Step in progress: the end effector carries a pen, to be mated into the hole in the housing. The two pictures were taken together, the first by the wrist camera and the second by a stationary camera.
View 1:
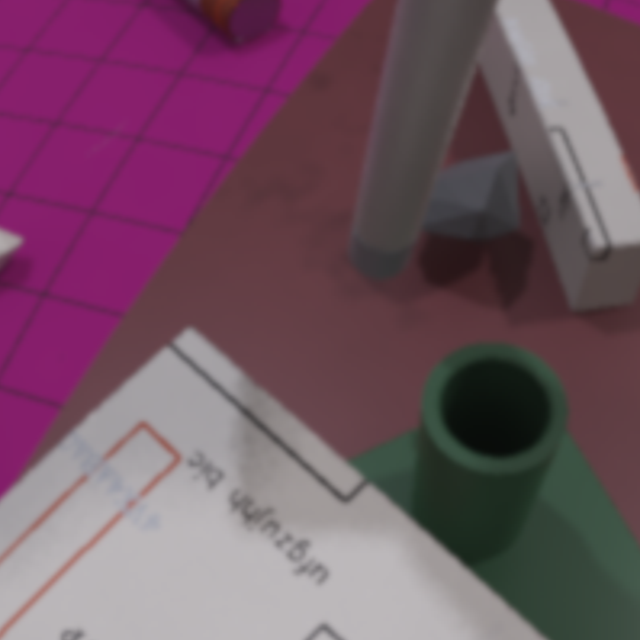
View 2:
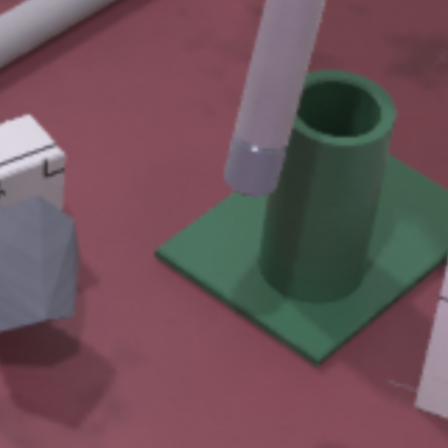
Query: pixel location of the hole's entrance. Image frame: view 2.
(338, 107)
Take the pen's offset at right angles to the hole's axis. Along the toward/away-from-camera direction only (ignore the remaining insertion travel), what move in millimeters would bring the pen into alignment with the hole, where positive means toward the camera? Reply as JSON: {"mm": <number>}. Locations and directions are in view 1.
{"mm": 25.9}
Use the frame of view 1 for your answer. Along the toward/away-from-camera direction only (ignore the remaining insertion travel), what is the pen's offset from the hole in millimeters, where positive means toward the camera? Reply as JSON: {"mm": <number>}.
{"mm": -25.9}
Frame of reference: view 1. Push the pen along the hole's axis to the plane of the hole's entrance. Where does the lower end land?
(378, 260)
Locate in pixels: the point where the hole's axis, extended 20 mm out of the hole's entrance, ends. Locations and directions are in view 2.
(351, 31)
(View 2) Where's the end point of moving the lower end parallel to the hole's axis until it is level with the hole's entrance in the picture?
(247, 192)
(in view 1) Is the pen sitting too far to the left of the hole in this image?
Yes
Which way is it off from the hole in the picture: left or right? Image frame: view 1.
Left
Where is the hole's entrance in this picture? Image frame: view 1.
(495, 405)
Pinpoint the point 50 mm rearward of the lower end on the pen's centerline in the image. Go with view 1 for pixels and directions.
(424, 83)
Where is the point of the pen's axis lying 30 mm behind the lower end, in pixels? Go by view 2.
(281, 54)
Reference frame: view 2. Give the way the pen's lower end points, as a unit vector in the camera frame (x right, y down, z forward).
[-0.19, 0.80, 0.56]
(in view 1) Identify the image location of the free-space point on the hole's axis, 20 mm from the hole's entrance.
(511, 343)
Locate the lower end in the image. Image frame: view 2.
(249, 184)
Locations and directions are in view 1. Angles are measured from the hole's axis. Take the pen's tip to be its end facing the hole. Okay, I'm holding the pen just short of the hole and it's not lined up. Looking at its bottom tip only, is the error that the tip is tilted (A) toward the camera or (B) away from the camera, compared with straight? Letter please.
B
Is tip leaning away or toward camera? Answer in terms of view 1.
away
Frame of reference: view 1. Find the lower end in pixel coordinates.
(378, 253)
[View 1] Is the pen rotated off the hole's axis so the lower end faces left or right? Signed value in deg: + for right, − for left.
-7
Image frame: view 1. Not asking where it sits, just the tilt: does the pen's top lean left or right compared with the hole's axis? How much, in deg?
right, 7°
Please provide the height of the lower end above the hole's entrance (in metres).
0.0022 m
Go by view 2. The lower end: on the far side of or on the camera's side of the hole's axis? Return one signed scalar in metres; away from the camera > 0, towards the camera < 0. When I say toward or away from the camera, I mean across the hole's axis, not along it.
-0.0303
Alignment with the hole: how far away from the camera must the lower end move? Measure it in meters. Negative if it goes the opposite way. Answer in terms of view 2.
+0.0303
